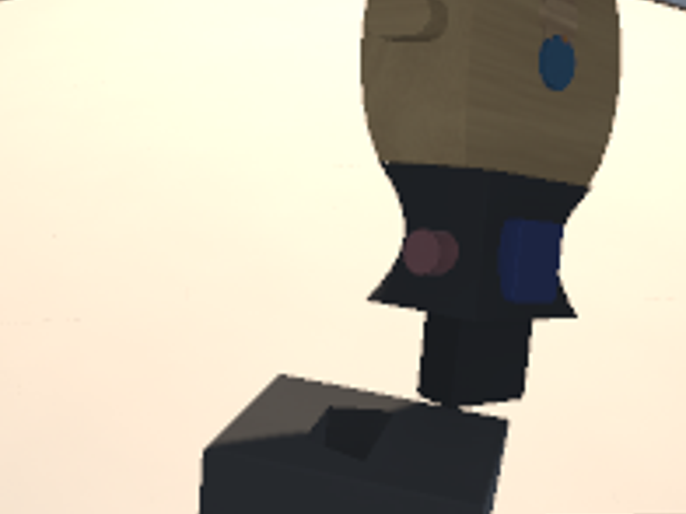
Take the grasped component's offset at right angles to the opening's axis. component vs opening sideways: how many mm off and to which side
11 mm, right
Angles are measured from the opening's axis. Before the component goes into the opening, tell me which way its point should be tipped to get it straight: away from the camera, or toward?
Away
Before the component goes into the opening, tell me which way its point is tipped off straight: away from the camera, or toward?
Toward
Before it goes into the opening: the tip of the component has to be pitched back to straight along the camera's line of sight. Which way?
Away from the lens
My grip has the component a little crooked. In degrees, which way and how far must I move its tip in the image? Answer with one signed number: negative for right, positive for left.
2°
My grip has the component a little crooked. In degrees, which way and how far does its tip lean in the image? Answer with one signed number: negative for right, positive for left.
-2°
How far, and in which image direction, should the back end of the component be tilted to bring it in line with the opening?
2° to the right
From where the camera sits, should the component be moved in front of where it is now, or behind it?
in front
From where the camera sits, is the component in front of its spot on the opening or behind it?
behind
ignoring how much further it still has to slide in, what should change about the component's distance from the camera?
make it closer
